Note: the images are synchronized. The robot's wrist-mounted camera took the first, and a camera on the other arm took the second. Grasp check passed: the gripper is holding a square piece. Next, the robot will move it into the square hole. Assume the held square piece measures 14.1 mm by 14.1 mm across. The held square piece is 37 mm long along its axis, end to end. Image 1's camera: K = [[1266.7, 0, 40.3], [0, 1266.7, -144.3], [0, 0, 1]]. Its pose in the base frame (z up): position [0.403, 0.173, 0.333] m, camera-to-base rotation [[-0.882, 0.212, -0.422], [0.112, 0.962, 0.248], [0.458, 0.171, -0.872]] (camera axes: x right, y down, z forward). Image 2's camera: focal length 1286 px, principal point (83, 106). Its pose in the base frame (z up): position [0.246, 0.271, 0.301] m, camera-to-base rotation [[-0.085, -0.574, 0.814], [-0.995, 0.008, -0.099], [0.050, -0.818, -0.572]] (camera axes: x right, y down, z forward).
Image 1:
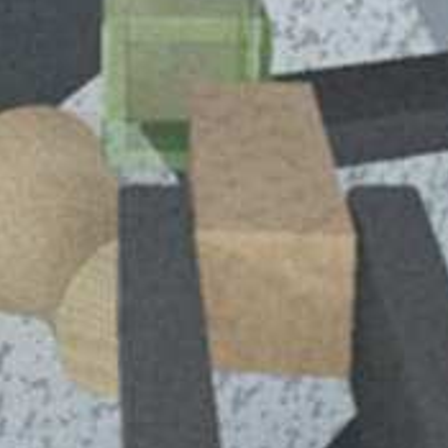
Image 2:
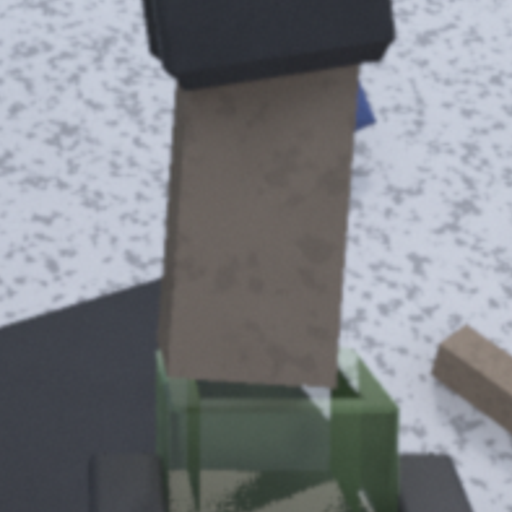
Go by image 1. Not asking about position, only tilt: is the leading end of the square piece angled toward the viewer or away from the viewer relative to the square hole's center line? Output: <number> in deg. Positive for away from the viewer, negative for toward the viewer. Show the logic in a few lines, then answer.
If it were straight, the square piece would be seen about 28° from end-on
It's seen about 24° from end-on
Its back end leans 28 - 24 = 4° toward the viewer, so its leading end points away from the viewer
Answer: 4
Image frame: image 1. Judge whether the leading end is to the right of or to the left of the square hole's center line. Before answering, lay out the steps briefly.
Leading end at (248, 137), square hole at (186, 97)
Gap along the axis ≈ 3.1 mm
Pushed straight in, it lands at (245, 125)
Its miss has a component of 52.9 px to the right
Scale that way ≈ 8.23 px/mm
Offset = 52.9 / 8.23 = 6.4 mm
Answer: Right
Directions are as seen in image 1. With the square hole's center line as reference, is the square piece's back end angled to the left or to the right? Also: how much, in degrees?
2° left
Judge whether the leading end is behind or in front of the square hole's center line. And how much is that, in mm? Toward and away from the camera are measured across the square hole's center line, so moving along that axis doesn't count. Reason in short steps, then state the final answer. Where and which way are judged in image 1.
Image 1: leading end at (248, 137), square hole at (186, 97)
Image 2: leading end at (241, 363), square hole at (269, 374)
Let g be the gap along the axis, d the offset away from image 1's camera, and s the offset to the right in image 1
s ≈ 6.4 mm
In image 1 it looks 5.5 mm out along the axis: 0.43 g + 0.9 d - 0.04 s = 5.5
In image 2 it looks 0.8 mm out along the axis: 0.96 g - 0.09 d - 0.27 s = 0.8
Solving: g = 3.1 mm, d = 4.9 mm
Answer: 4.9 mm behind
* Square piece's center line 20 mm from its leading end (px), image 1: (259, 215)
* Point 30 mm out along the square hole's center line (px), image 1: (205, 231)
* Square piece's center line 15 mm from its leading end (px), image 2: (253, 195)
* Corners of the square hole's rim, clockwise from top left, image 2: (187, 353), (331, 353), (362, 397), (200, 397)
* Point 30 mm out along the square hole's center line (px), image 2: (273, 58)
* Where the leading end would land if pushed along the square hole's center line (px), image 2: (240, 397)
